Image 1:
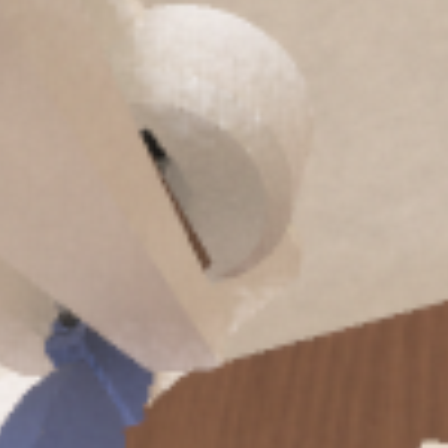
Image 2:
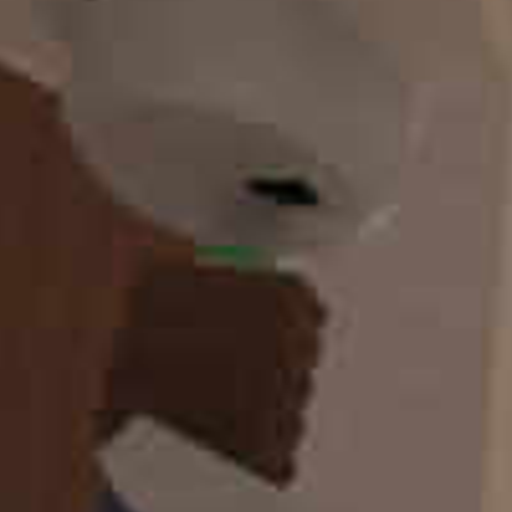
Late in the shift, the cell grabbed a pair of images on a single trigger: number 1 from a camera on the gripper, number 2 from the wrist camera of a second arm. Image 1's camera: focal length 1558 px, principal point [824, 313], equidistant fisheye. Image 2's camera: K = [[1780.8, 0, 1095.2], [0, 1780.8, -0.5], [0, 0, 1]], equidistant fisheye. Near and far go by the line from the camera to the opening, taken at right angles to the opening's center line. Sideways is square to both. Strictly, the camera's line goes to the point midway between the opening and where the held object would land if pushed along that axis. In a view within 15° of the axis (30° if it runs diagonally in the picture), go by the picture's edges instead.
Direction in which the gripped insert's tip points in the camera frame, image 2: [0.01, -0.81, 0.58]
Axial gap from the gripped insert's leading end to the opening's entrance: 0 mm
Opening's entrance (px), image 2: [285, 194]
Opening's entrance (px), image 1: [147, 155]
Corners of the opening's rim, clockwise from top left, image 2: [241, 180], [305, 180], [328, 207], [265, 207]
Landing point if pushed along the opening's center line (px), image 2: [255, 199]
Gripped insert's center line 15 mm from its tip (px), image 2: [209, 382]
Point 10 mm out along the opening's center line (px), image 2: [255, 312]
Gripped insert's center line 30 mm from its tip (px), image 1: [97, 372]
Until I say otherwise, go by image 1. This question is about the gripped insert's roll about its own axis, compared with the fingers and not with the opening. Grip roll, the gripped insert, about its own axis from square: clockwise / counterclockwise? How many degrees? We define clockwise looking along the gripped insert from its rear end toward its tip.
Counterclockwise, 7.3°
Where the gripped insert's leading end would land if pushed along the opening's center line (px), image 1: [169, 175]
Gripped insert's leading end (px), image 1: [168, 177]
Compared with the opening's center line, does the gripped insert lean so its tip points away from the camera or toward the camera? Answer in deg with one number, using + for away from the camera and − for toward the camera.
0.0
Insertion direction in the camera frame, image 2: [0.01, -0.81, 0.58]
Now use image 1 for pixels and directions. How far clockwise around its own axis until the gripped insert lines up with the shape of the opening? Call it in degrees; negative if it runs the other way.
-7.5
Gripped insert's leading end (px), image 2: [254, 204]
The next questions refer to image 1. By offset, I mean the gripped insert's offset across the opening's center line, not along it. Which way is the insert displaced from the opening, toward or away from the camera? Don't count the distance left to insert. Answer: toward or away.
away
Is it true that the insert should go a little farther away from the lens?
No
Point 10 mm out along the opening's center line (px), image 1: [123, 213]
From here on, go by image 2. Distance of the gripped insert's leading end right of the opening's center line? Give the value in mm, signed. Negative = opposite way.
-2
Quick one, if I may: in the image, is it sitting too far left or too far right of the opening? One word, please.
left
